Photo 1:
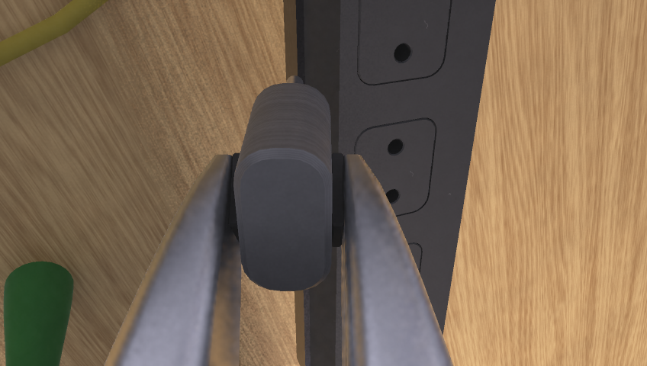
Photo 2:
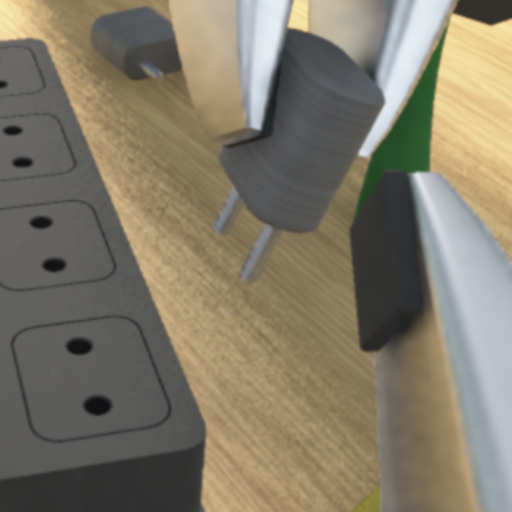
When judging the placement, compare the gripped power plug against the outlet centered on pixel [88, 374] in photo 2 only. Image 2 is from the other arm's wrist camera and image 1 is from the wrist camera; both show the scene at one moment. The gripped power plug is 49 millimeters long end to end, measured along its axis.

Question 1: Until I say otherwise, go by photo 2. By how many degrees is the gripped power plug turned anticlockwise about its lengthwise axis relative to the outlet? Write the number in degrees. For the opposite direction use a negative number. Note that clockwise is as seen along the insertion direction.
0
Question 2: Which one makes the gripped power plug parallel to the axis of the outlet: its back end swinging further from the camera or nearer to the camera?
nearer
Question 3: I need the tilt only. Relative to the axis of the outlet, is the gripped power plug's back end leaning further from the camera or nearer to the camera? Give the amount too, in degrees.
further, 7°
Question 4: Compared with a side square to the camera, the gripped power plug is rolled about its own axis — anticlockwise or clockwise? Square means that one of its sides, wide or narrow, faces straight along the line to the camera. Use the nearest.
anticlockwise
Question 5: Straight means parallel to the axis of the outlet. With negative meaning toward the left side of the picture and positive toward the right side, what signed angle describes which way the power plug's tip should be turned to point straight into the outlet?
+20°
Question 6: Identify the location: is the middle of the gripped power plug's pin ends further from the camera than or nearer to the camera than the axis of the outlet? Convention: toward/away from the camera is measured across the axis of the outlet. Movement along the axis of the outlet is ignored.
further
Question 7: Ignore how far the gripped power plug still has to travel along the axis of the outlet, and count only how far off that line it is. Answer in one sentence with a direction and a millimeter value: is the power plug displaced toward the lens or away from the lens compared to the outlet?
It is displaced 29 mm away from the lens.
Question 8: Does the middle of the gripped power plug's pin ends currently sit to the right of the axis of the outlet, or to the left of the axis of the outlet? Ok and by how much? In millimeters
right, 31 mm
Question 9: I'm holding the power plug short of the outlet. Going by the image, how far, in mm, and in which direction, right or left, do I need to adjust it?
31 mm, left
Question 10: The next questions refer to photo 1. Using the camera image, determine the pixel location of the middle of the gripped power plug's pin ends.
[295, 117]
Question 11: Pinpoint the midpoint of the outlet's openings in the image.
[405, 20]
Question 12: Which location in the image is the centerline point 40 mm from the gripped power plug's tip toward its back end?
[287, 201]
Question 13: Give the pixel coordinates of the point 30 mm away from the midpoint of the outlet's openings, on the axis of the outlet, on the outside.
[465, 51]
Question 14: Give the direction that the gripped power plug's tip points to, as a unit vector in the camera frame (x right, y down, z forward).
[0.00, -0.52, 0.85]
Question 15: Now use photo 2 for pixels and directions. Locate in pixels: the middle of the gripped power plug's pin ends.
[233, 254]
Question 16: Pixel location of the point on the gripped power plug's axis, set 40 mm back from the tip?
[311, 100]
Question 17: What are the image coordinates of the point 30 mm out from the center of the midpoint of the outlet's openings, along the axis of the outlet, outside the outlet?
[87, 259]
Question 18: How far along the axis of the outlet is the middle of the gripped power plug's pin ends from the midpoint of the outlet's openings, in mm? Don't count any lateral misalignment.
12 mm
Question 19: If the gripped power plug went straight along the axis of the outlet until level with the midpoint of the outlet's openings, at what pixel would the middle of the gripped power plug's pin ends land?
[229, 298]
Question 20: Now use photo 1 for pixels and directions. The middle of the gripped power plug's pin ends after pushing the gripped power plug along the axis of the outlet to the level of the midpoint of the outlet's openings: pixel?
[281, 100]
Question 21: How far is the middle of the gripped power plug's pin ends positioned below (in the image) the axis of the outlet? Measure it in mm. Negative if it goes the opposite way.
19
